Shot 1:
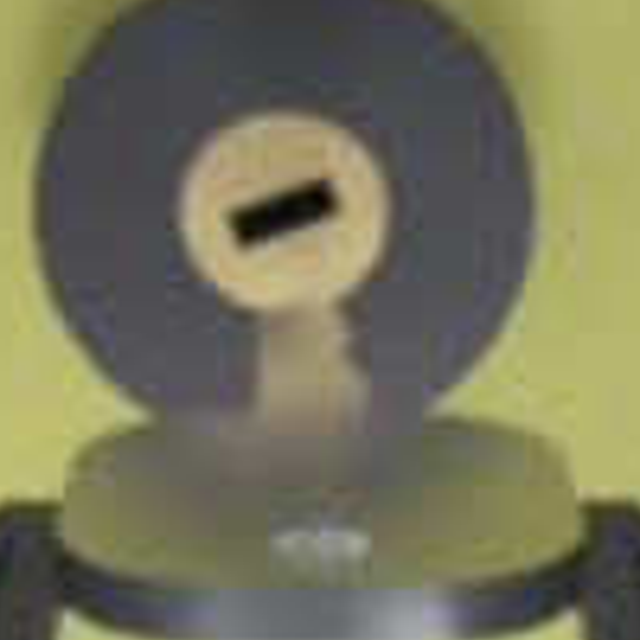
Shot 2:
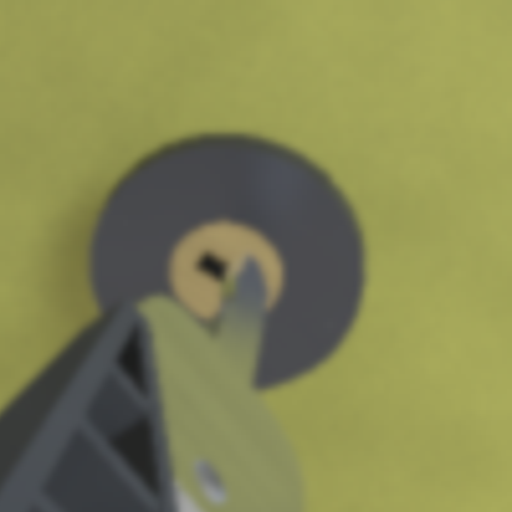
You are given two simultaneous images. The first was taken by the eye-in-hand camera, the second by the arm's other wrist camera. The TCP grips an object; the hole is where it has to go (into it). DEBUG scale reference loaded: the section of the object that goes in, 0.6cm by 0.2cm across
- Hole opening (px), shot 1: [284, 212]
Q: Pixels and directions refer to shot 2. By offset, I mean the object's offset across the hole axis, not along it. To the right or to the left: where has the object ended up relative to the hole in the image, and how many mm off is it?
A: To the right, 1.9 mm
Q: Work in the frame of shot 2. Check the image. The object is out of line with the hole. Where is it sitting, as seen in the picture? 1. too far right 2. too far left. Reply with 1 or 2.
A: 1
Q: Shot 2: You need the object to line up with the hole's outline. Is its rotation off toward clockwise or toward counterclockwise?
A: It's off toward clockwise.
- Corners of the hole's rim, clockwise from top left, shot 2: [206, 249], [258, 280], [245, 298], [193, 267]
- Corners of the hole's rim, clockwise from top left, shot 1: [223, 212], [328, 173], [344, 212], [240, 252]
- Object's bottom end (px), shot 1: [312, 315]
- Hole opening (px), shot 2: [226, 274]
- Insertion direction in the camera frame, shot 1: [0.00, -0.26, 0.97]
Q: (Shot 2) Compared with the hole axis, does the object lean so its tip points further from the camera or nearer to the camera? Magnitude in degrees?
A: 0°
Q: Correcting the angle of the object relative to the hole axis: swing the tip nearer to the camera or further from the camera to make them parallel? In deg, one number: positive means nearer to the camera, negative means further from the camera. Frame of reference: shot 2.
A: 0
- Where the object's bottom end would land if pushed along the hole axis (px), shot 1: [313, 289]
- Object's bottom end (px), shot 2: [246, 263]
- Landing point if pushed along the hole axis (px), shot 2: [251, 240]
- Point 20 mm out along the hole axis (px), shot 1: [279, 306]
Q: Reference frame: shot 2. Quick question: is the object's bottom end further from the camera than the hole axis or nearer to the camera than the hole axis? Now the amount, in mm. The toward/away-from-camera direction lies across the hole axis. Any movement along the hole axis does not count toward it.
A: Nearer, 4.6 mm
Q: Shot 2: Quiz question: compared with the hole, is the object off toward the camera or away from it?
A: Toward it
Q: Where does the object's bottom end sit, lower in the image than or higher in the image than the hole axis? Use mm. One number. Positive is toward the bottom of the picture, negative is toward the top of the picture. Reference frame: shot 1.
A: 4.7
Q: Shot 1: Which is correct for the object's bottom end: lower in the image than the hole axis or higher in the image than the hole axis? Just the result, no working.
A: Lower
